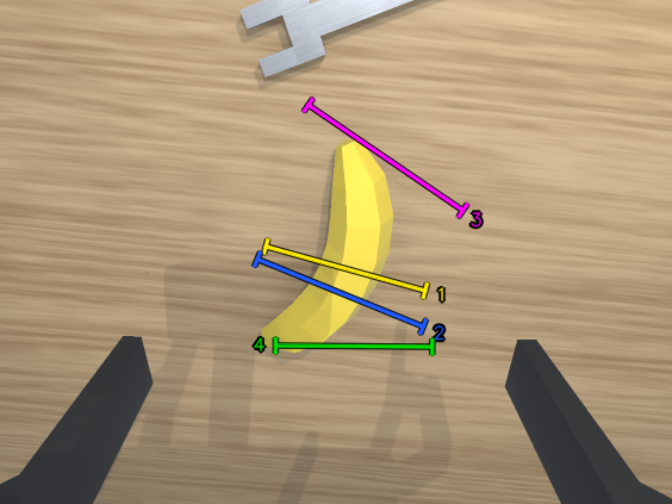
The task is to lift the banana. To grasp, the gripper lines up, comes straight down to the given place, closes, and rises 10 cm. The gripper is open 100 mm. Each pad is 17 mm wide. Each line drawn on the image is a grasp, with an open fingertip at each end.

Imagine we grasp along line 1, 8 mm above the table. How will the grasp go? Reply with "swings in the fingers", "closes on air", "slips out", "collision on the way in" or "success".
success
